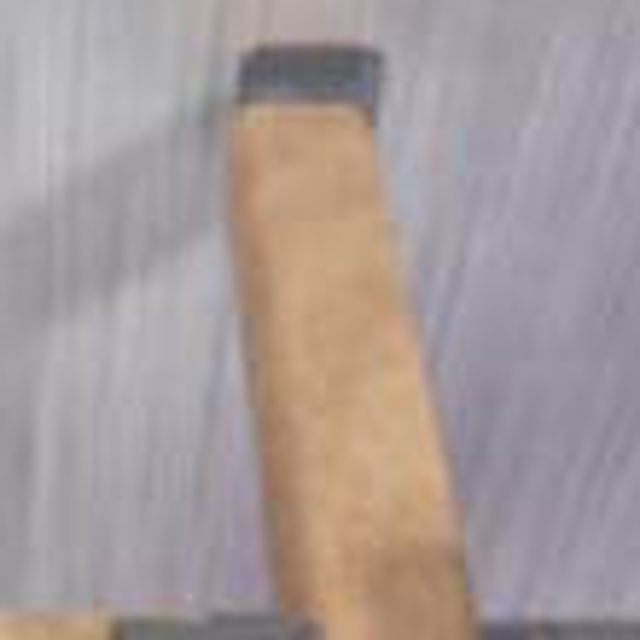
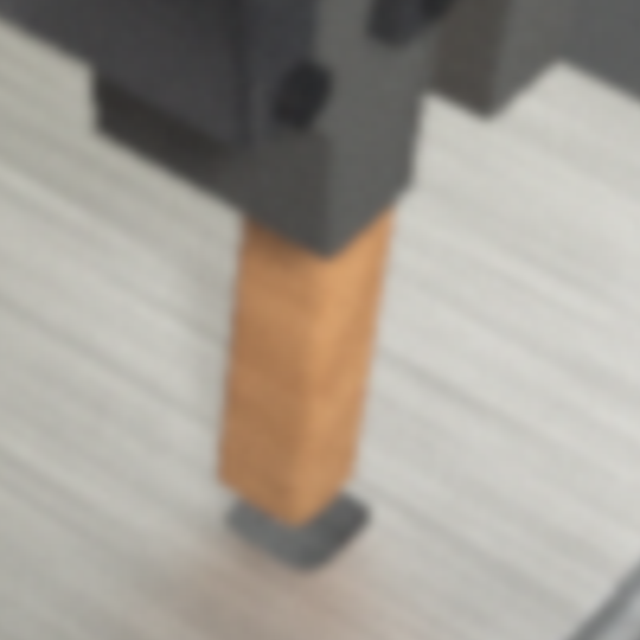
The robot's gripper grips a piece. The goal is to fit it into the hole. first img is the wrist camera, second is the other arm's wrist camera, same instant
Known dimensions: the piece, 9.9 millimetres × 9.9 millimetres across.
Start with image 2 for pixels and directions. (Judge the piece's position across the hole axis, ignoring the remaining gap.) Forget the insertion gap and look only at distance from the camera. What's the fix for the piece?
Move it toward the camera.
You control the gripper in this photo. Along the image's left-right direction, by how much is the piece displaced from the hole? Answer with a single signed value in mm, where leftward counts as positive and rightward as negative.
+1.7 mm
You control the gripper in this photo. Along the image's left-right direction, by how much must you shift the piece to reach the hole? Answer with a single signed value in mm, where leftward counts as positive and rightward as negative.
-1.7 mm
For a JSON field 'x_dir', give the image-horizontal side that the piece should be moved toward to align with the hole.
right
